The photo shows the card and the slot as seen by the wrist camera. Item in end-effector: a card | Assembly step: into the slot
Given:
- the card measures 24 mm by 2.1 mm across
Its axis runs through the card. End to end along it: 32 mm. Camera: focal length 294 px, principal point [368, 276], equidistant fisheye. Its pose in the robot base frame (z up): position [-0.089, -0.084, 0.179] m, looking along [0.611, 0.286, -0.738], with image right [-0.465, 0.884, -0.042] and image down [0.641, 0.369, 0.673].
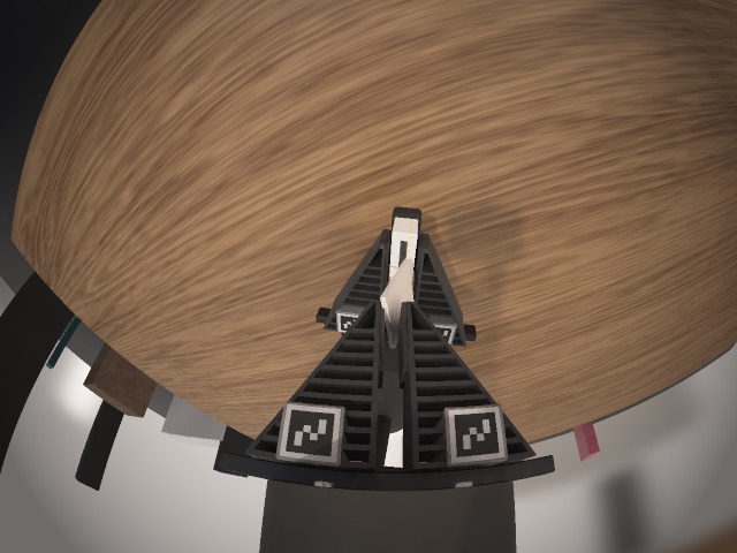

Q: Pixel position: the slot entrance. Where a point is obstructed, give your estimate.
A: [402, 262]
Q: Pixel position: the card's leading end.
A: [409, 283]
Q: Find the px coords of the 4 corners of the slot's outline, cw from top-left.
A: [400, 240], [407, 241], [403, 282], [397, 281]
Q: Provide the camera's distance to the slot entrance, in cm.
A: 14.2 cm
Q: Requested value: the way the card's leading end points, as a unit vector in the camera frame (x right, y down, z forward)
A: [0.37, -0.47, 0.81]
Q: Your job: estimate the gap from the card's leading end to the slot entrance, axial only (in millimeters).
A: 10.3 mm
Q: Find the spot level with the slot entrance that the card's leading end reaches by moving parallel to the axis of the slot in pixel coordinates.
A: [410, 269]
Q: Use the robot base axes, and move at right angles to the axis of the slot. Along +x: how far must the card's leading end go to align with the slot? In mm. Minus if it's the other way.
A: -0.9
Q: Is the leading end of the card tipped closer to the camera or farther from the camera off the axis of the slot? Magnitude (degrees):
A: Farther, 11°
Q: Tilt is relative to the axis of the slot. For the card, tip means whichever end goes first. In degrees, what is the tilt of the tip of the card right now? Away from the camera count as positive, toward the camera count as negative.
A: +11°
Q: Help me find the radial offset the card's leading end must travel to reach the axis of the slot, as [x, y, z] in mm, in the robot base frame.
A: [-0.9, -5.6, -0.6]
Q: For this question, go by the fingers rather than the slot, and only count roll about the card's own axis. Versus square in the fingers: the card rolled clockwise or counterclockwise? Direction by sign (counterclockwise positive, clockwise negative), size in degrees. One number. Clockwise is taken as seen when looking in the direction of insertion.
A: 12
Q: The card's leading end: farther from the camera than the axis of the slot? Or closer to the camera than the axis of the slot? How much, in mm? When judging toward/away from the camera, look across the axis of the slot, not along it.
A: Farther, 3.4 mm
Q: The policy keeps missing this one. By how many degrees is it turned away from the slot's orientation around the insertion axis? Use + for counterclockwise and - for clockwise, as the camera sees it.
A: 14°
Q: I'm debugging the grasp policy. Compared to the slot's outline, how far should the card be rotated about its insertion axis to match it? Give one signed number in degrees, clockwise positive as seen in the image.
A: 14°
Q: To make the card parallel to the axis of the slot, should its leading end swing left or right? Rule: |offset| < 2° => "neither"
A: Left
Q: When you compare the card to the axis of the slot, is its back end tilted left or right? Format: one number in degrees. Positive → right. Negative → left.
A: -12
